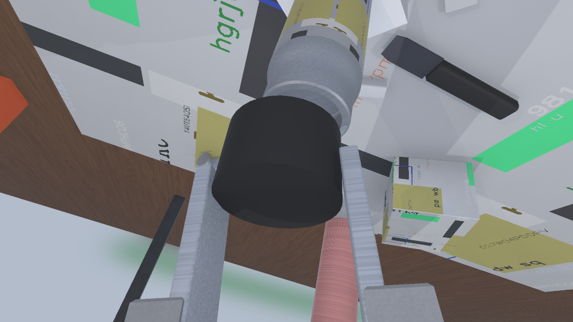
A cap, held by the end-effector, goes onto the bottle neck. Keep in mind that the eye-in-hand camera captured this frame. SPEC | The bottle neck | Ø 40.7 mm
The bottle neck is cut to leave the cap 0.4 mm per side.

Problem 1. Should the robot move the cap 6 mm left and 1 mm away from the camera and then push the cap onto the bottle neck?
Not yet. That move goes the wrong way. Tilt the cap's tail end 7° left and 4° away from the camera, pivoting on its leading end. Shift the cap 6 mm right and 1 mm away from the camera. Then guide it straight on.
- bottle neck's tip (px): [304, 117]
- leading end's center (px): [284, 138]
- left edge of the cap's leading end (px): [229, 128]
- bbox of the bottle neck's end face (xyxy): [261, 83, 348, 145]
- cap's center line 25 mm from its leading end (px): [278, 189]
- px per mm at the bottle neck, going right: 2.2
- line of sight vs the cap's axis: 49°
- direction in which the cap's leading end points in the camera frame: [0.09, -0.80, 0.59]
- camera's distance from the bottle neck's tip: 13.2 cm
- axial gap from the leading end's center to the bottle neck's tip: 14 mm
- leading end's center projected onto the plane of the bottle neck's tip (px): [291, 113]
